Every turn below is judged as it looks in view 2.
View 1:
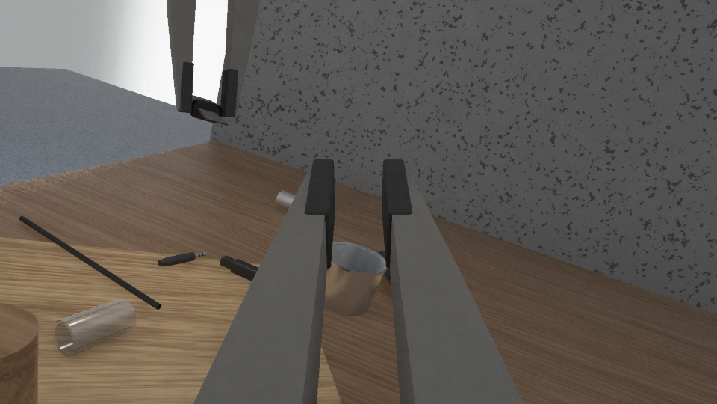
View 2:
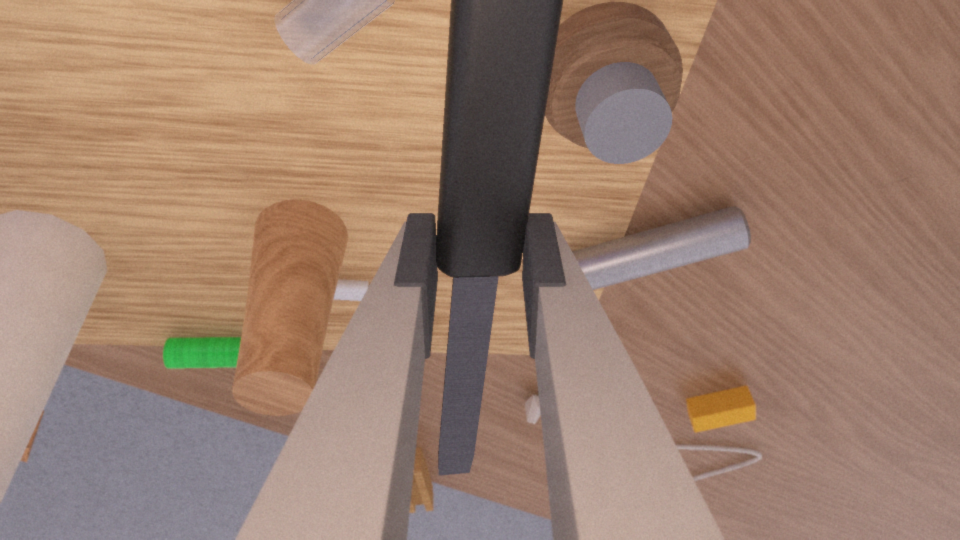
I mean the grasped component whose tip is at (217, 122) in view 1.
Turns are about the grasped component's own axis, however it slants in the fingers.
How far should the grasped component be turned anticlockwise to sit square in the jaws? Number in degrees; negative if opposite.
-10

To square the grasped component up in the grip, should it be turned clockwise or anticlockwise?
Clockwise
